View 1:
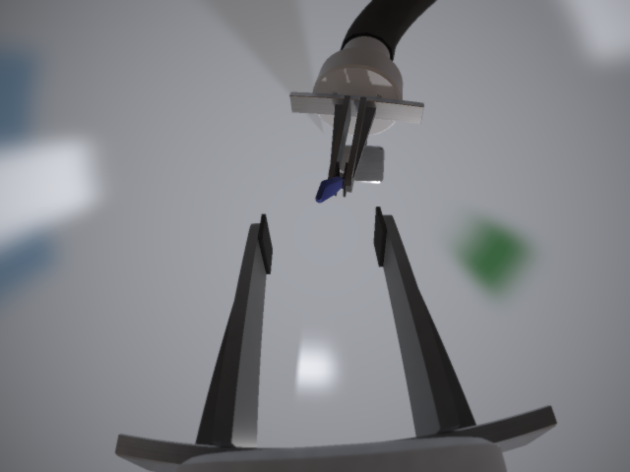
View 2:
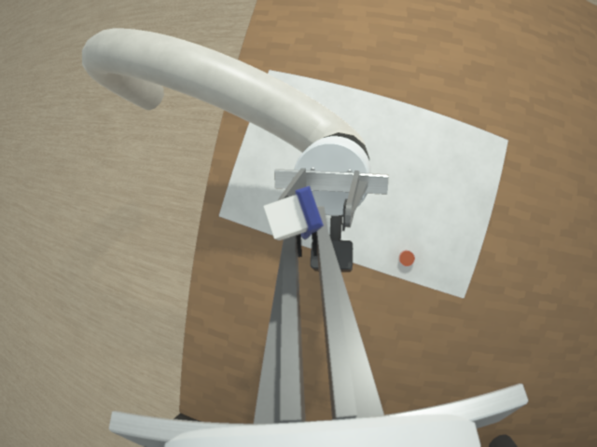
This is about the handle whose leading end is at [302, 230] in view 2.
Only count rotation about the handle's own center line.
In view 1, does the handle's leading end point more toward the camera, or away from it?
toward
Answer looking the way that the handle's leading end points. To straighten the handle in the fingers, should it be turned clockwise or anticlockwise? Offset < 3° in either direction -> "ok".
clockwise
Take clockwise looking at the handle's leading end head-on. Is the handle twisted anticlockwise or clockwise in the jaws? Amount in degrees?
15° clockwise
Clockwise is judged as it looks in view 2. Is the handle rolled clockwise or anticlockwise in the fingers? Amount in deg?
15° anticlockwise
